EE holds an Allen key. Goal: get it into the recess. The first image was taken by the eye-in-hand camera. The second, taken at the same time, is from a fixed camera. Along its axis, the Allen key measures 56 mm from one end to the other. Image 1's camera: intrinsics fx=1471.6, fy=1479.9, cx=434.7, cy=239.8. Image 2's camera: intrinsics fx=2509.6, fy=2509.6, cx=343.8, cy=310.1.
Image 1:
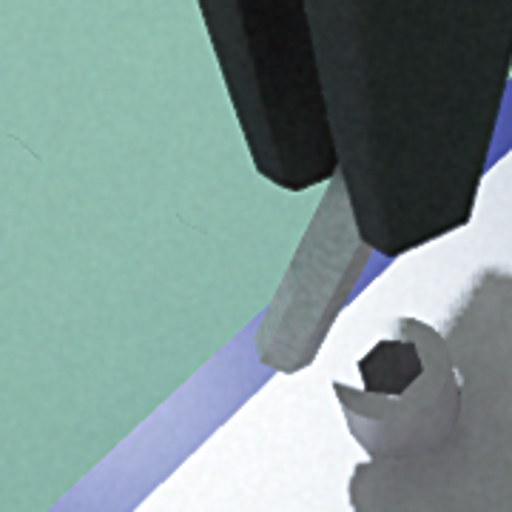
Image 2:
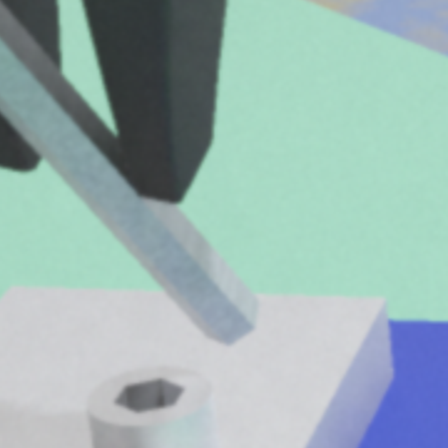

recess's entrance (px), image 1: (390, 366)
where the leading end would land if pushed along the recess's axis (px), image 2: (240, 364)
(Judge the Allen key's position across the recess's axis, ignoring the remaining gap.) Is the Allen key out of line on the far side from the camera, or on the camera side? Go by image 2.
On the far side from the camera, 4.2 mm.
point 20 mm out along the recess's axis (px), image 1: (351, 249)
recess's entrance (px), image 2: (149, 395)
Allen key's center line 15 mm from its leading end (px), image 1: (335, 249)
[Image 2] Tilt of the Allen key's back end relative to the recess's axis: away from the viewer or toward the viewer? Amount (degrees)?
toward, 24°
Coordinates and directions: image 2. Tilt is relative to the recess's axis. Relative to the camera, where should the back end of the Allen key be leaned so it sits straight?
Away from the camera
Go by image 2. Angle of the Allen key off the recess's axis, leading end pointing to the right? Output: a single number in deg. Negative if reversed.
25
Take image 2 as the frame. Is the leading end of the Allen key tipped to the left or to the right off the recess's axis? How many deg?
right, 25°
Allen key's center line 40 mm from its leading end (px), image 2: (15, 74)
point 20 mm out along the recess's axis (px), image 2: (123, 206)
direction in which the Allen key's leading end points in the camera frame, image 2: [0.44, 0.54, 0.72]
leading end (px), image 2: (235, 321)
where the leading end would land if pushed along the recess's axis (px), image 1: (292, 379)
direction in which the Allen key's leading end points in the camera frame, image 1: [-0.40, 0.69, 0.60]
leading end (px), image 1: (281, 354)
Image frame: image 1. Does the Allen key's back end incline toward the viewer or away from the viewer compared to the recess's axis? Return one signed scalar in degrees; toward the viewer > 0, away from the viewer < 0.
0
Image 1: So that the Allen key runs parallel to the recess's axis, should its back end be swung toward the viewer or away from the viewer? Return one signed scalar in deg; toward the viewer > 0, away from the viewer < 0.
0
